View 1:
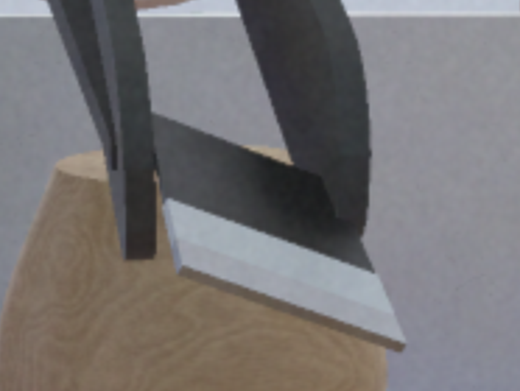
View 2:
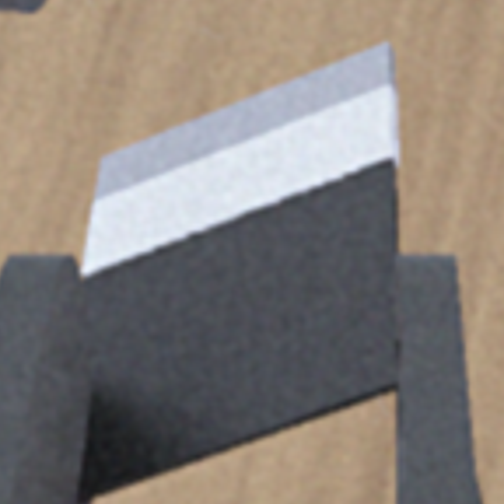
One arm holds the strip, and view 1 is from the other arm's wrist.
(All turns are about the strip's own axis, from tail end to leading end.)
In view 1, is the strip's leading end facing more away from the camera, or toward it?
Toward
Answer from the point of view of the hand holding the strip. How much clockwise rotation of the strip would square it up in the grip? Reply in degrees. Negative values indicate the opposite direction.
26
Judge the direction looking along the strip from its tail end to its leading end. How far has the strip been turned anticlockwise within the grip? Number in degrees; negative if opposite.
26
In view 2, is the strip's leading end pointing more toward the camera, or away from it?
Away
